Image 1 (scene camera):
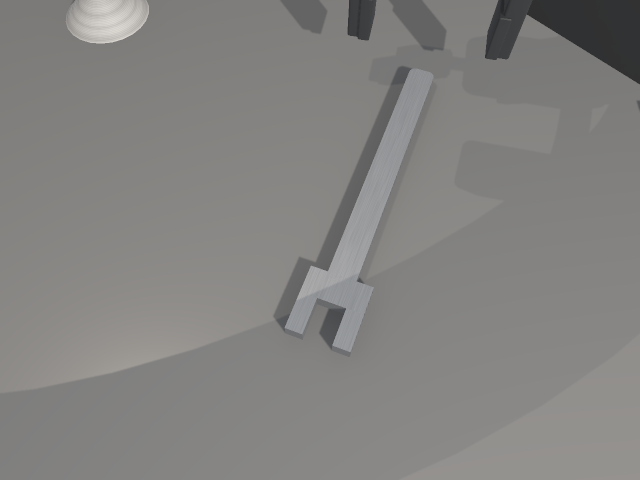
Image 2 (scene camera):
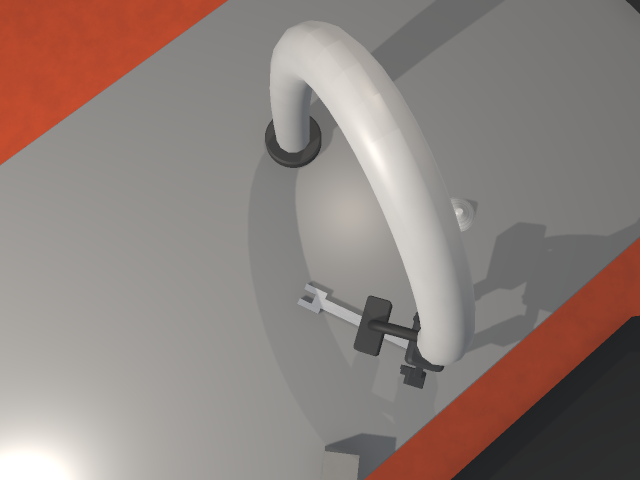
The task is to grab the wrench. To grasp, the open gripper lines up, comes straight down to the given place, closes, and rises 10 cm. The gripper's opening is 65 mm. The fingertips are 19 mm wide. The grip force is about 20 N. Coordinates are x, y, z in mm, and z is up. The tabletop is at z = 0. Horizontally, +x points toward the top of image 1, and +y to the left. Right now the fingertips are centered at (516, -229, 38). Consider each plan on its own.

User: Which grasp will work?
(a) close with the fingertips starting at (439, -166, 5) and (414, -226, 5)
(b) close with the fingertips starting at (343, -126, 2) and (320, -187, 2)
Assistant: (a)
